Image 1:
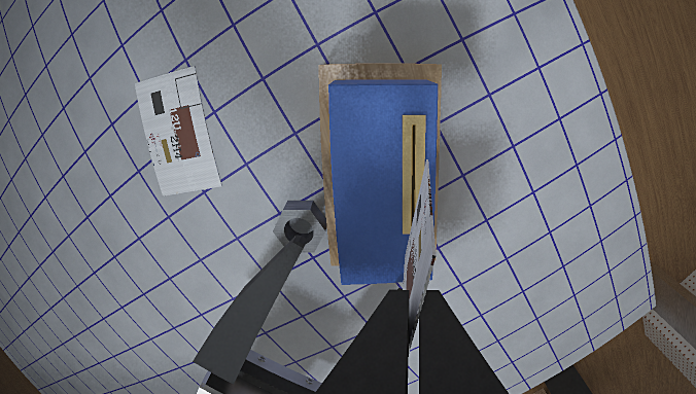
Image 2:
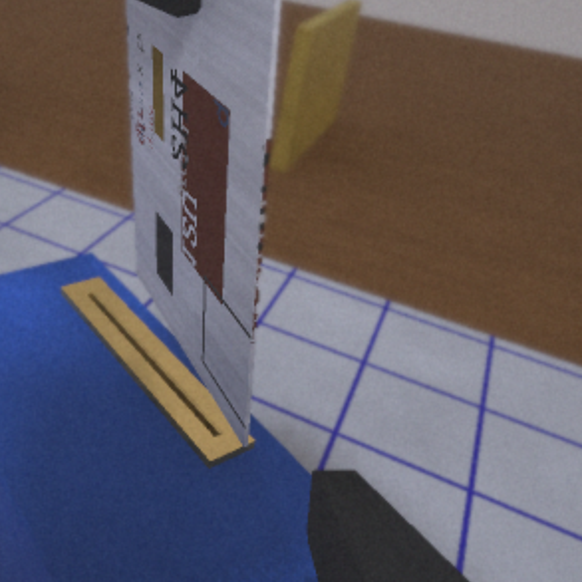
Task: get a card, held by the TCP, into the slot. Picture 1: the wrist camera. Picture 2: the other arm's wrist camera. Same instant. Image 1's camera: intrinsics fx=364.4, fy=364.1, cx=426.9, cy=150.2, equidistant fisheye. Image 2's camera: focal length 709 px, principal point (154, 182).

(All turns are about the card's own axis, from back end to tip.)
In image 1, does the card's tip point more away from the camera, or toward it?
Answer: away
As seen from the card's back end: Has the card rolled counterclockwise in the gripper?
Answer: no
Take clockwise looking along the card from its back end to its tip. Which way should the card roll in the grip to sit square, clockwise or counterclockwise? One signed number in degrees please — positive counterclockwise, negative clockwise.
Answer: 11
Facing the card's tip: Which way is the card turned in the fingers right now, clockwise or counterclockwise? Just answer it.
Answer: counterclockwise
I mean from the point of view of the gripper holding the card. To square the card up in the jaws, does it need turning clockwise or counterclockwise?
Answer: counterclockwise
